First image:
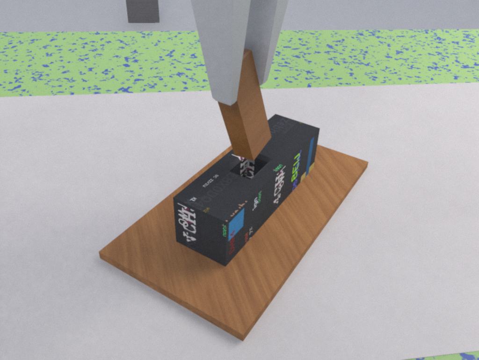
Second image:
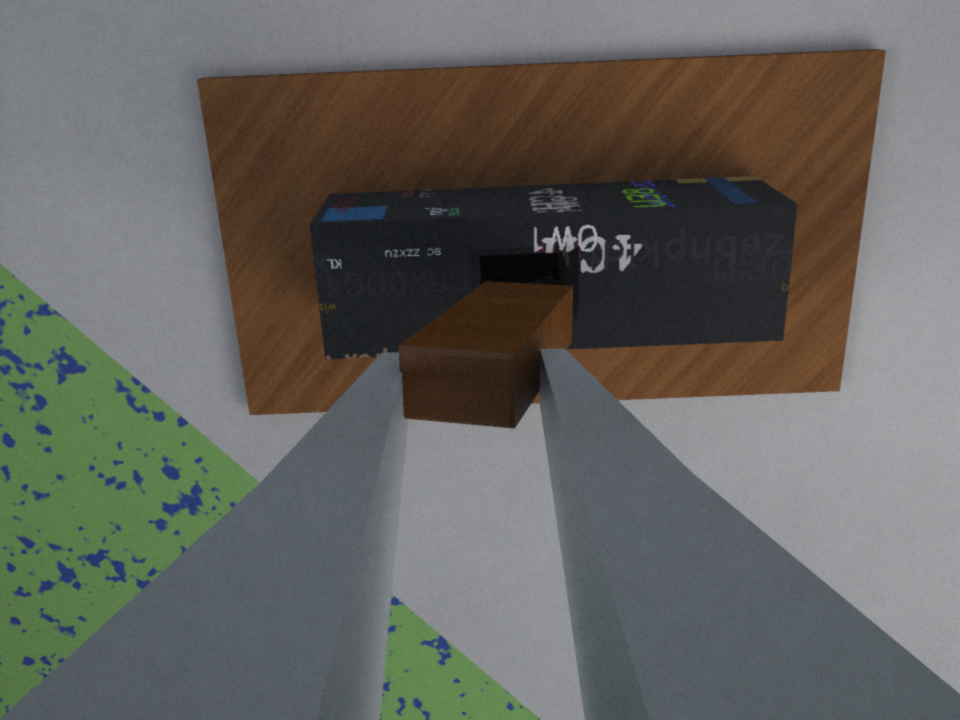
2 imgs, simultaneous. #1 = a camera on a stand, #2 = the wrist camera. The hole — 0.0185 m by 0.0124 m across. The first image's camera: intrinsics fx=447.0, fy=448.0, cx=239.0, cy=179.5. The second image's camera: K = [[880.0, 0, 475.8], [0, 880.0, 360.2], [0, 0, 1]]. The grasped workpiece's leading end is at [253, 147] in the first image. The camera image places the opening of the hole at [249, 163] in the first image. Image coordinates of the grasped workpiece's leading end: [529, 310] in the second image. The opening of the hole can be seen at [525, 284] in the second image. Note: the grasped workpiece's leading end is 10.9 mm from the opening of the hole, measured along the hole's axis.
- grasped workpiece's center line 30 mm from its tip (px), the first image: [240, 98]
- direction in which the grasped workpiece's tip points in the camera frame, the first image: [0.22, 0.67, 0.71]
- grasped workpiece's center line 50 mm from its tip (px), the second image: [456, 386]
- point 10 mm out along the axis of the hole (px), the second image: [528, 300]
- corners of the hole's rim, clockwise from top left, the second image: [479, 257], [570, 254], [569, 311], [481, 314]
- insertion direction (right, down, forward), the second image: [-0.01, -0.39, 0.92]
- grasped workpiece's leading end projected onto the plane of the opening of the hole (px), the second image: [525, 293]
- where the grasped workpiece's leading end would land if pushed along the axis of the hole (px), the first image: [252, 165]

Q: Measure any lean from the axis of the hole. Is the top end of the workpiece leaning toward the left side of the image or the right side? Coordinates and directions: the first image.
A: Left side

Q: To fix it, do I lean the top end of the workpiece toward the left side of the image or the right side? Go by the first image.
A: Right side

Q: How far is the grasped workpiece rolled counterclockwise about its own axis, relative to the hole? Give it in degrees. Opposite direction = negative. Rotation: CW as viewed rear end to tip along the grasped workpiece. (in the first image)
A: -1.1

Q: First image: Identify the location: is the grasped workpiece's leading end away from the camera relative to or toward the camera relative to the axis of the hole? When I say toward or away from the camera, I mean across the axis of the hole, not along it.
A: toward

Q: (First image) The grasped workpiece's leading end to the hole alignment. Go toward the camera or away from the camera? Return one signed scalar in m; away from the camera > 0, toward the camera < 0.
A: 0.001

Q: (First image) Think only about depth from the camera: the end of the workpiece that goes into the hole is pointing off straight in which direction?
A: Away from the camera
